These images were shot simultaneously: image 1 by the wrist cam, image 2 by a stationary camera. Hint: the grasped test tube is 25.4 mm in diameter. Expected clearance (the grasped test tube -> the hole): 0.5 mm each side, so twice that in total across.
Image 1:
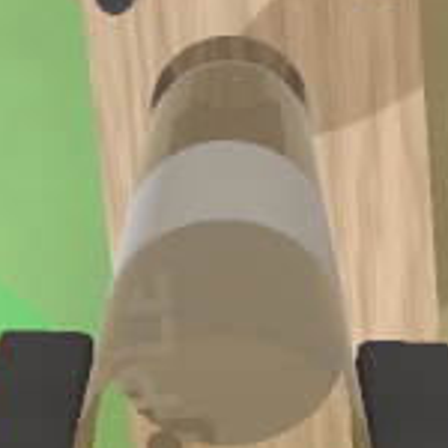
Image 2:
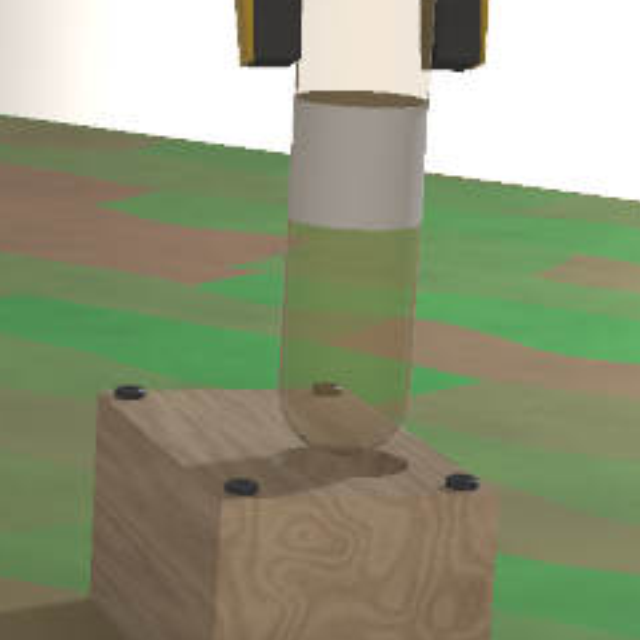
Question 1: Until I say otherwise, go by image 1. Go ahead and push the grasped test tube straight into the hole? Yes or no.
Yes. It's lined up and straight, so push it straight in.
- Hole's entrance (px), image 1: [229, 112]
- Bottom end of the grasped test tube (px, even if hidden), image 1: [229, 117]
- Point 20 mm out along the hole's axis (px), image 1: [229, 156]
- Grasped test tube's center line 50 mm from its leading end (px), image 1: [226, 252]
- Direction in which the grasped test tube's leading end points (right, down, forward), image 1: [0.03, -0.17, 0.98]
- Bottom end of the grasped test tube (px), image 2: [340, 453]
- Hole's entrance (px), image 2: [340, 461]
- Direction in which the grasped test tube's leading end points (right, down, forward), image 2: [-0.03, 0.98, 0.20]
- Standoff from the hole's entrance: 2 mm
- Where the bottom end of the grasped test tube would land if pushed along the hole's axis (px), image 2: [339, 461]
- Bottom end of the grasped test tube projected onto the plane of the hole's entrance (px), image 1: [229, 114]
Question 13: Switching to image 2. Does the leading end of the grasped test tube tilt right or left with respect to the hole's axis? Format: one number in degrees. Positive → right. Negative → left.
0
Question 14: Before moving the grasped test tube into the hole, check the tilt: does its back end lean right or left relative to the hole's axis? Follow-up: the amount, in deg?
0 degrees
